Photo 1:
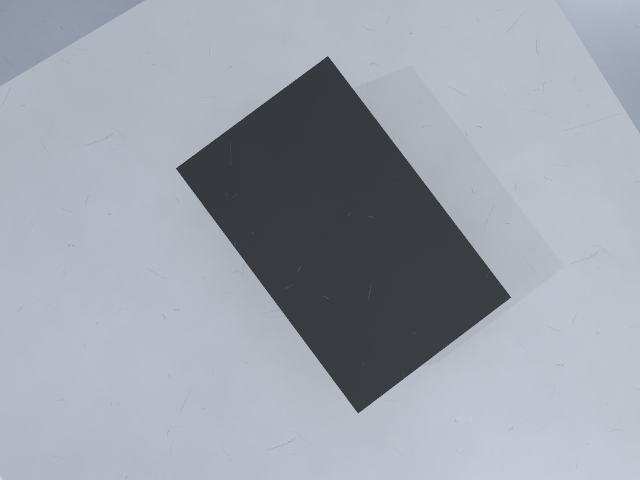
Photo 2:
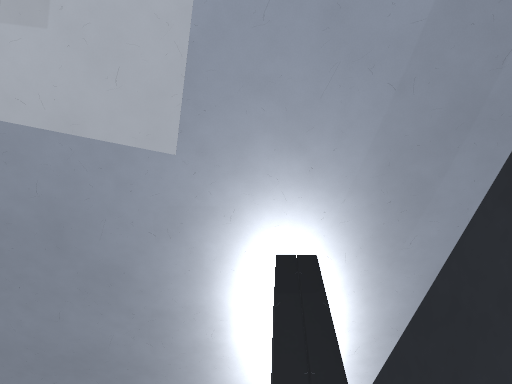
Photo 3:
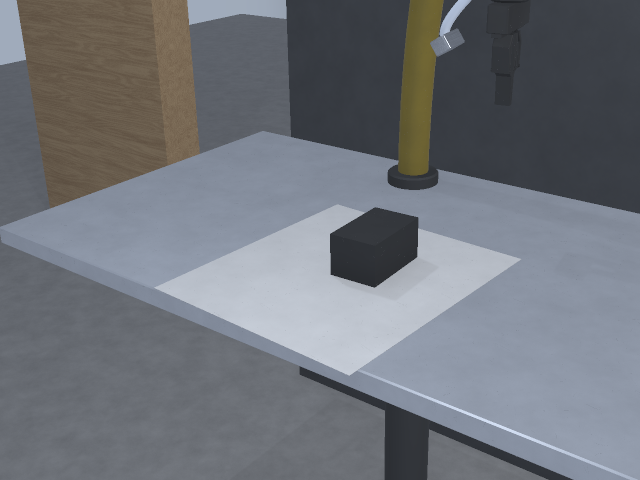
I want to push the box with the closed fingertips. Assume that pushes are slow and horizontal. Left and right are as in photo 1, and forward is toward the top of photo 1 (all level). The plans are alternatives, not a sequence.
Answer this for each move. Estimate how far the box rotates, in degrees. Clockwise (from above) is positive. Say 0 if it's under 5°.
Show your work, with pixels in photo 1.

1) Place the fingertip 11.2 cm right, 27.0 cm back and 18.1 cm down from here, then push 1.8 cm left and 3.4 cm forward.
Center of mass: [340, 236]
Path: [480, 358] to [438, 282]
Looking along the push, its line passes 3.0 cm right of the center of mass.
Pushing on the right turns it counterclockwise.
Answer: -12

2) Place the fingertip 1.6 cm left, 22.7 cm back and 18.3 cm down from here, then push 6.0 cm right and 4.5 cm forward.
Center of mass: [340, 236]
Path: [193, 260] to [325, 162]
Looking along the push, its line passes 3.1 cm left of the center of mass.
Pushing on the left turns it clockwise.
Answer: 40

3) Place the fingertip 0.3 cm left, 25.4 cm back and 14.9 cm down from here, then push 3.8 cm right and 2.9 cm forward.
Center of mass: [340, 236]
Path: [210, 328] to [306, 256]
Looking along the push, its line passes 0.1 cm left of the center of mass.
That leaves almost no lever to turn it.
Answer: 0
